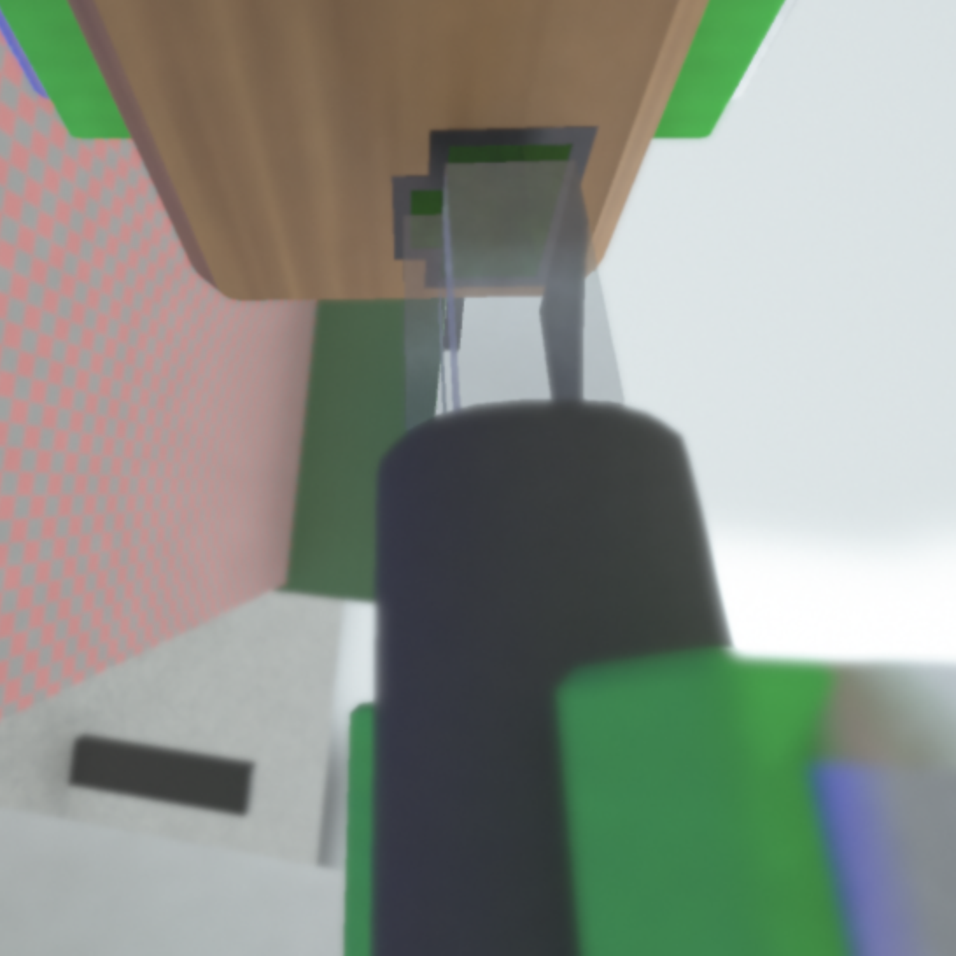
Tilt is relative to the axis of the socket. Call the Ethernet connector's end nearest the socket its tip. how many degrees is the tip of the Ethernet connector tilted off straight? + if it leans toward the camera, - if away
-5°
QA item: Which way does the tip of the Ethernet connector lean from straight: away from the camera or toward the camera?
The tip leans 5° away from the camera.
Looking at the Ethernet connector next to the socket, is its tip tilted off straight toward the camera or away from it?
Its tip is tilted off away from the camera.
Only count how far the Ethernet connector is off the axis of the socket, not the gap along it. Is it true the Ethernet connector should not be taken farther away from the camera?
No
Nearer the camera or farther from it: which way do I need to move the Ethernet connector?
Farther from it.
